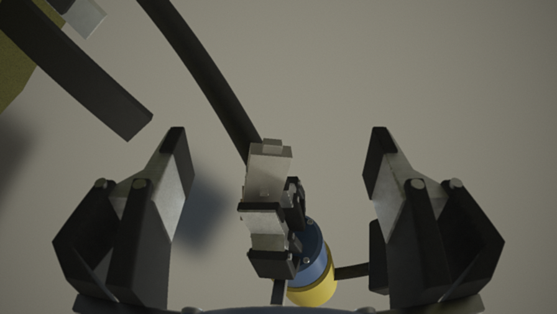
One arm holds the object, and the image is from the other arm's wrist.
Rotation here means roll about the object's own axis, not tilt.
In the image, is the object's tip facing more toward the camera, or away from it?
toward
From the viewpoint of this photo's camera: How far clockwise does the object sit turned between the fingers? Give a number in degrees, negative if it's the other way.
-11.0
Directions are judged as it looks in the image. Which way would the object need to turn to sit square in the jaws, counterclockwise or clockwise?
clockwise
